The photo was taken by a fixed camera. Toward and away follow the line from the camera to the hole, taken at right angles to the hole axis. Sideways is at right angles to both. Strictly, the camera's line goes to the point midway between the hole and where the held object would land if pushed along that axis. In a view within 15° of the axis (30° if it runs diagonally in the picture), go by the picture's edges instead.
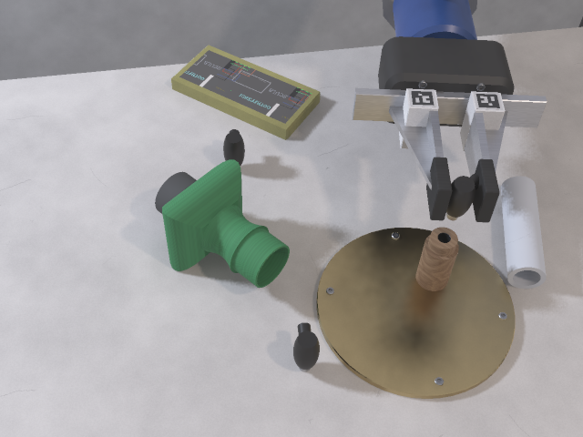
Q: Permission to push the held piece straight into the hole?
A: Not yet. Swing the held piece's tail end 2° left and 7° to the far side, pivoting on its tip. Move the held piece 1 mm left and 1 mm to the far side. Then push it straight in.
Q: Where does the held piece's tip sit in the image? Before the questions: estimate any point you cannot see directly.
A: [452, 215]
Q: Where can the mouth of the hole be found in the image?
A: [444, 237]
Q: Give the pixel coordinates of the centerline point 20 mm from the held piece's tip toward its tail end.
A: [460, 195]
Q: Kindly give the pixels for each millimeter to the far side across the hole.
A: 1.3
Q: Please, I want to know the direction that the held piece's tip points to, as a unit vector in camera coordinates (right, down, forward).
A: [-0.03, 0.54, 0.84]
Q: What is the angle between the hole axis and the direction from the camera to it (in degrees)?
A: 40°
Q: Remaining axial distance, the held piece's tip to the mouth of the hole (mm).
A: 22 mm
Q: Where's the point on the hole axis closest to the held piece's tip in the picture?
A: [451, 213]
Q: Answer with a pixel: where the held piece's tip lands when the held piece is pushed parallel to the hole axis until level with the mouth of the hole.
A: [444, 239]
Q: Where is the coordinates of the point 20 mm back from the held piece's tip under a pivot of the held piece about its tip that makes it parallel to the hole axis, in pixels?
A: [459, 191]
